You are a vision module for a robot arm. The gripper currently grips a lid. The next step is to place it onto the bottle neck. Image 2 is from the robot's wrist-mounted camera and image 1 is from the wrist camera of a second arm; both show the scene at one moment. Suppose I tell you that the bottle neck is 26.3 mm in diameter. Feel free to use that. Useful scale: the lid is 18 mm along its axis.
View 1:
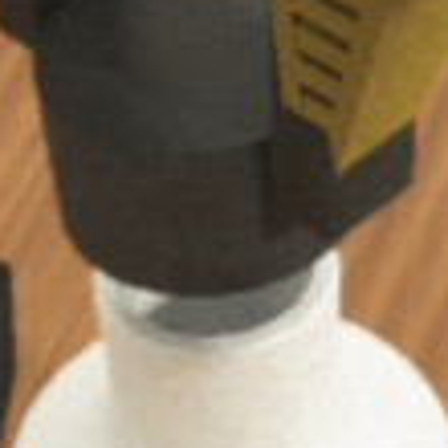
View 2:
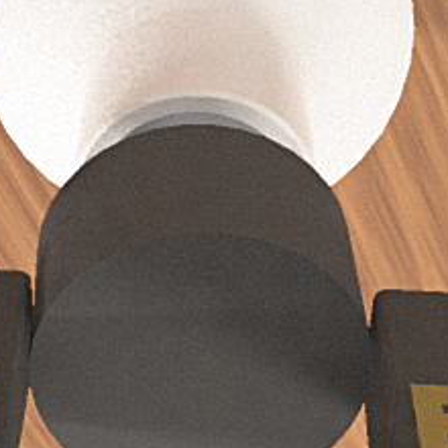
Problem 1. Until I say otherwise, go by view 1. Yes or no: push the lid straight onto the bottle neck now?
Yes. It's lined up and straight, so slide it straight on.
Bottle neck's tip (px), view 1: (214, 264)
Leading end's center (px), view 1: (211, 193)
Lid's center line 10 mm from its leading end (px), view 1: (202, 117)
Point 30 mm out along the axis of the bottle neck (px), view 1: (195, 40)
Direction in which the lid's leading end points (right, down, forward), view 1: [0.08, 0.71, 0.70]
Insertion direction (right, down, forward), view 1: [0.05, 0.70, 0.72]
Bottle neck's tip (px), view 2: (194, 199)
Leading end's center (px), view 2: (193, 257)
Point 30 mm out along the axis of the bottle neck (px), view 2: (195, 382)
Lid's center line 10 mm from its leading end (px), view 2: (197, 318)
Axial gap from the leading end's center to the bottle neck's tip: 10.1 mm
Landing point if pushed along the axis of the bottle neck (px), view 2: (193, 201)
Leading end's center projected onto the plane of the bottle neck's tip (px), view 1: (217, 263)
